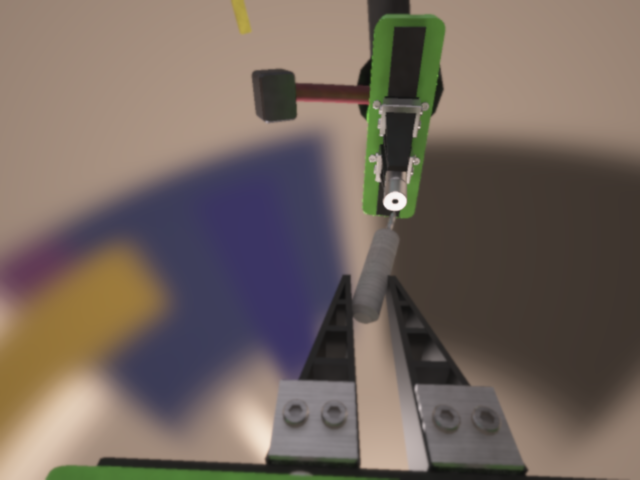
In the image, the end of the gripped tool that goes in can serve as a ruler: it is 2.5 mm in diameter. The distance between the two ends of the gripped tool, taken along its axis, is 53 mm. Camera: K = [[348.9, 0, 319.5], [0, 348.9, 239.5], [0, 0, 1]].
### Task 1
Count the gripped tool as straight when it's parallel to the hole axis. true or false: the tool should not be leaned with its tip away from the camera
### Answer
false

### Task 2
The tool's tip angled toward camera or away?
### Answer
toward

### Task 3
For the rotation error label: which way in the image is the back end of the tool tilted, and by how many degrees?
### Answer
Left, 9°

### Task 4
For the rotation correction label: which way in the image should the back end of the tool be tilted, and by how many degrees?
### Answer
Right, 9°
